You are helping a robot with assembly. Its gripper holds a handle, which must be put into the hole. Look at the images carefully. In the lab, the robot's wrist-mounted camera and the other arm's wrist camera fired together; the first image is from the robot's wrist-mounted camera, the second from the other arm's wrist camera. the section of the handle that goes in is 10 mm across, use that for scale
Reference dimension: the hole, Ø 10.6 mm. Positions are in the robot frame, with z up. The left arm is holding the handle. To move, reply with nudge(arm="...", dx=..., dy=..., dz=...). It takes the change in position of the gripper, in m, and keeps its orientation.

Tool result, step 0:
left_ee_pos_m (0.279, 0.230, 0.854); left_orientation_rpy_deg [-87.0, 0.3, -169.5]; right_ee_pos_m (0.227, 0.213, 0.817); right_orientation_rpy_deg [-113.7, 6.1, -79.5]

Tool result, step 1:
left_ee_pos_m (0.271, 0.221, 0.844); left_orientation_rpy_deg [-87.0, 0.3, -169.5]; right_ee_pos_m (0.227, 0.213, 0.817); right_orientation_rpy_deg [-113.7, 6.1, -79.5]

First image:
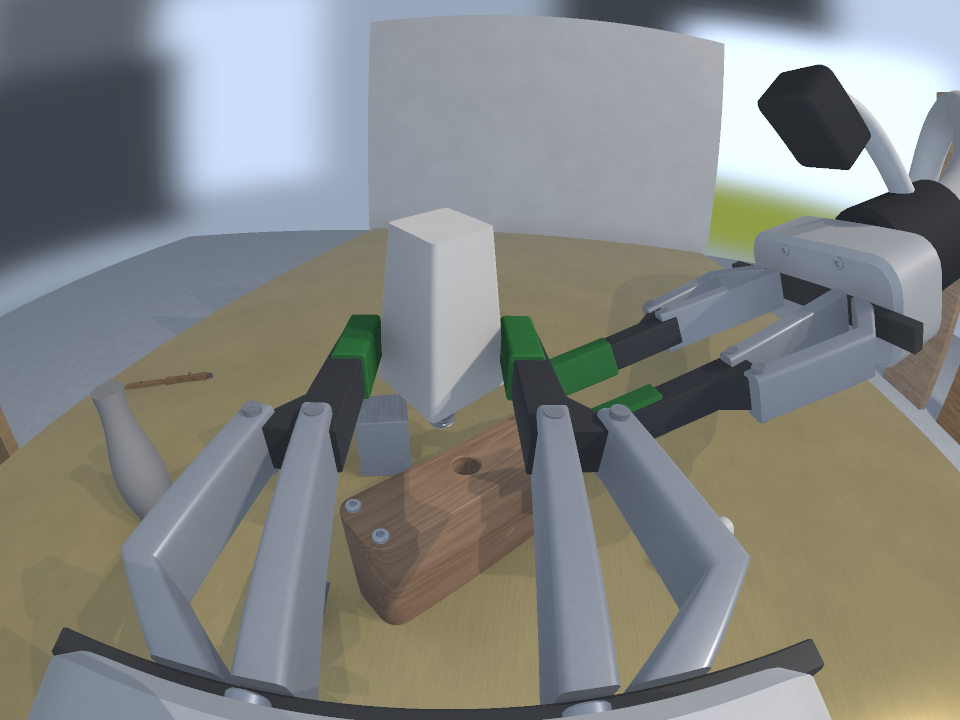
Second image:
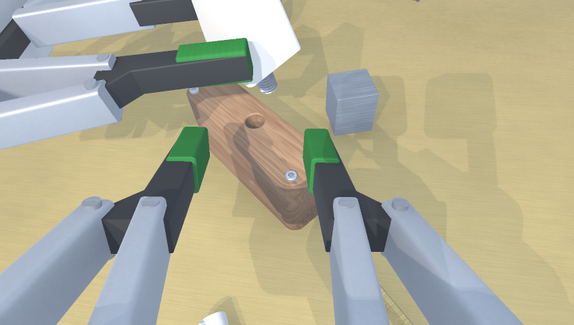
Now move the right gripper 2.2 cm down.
nudge(arm="right", dx=0.000, dy=0.000, dz=-0.022)

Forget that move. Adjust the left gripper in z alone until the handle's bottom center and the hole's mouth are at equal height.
nudge(arm="left", dx=0.000, dy=0.000, dz=-0.014)

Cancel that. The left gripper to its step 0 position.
nudge(arm="left", dx=0.008, dy=0.009, dz=0.010)
